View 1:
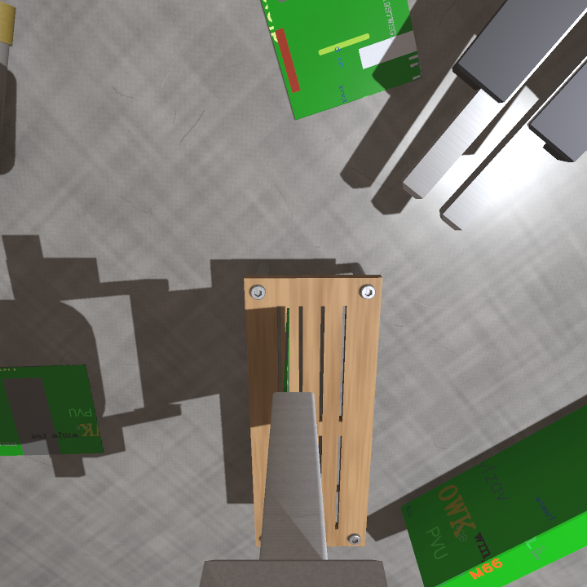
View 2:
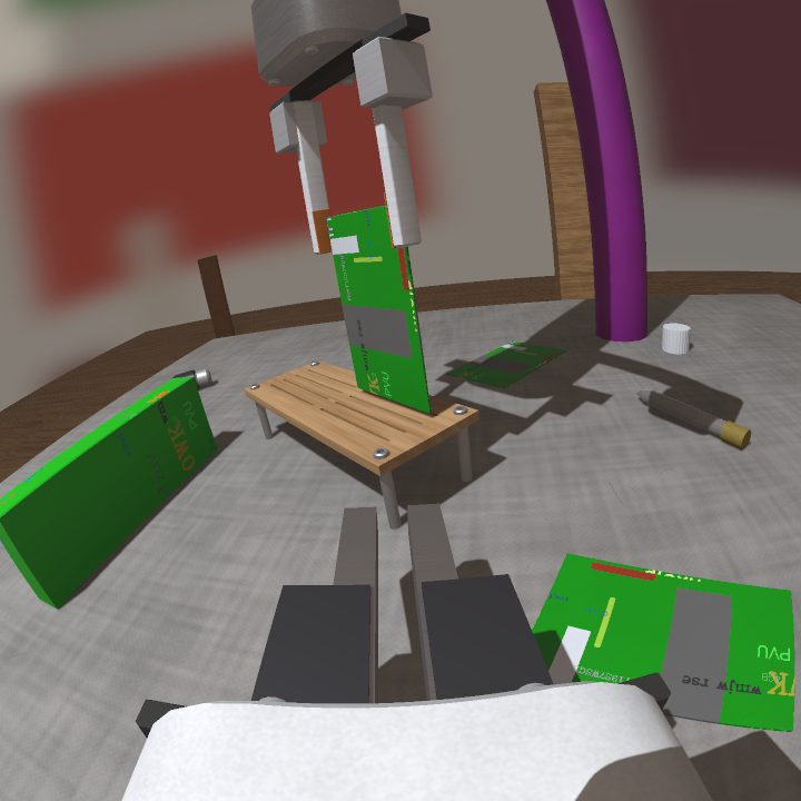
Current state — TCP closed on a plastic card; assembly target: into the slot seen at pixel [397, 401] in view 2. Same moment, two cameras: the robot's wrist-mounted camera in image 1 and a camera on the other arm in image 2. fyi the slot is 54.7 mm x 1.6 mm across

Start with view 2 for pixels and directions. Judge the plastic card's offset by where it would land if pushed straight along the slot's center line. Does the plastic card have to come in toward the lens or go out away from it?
out
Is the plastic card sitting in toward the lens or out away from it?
in
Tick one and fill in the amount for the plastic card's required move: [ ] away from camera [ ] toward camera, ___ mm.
Away from camera, 2.5 mm
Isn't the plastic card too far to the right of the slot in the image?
No
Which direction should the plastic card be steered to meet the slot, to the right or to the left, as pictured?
It should be steered to the right.
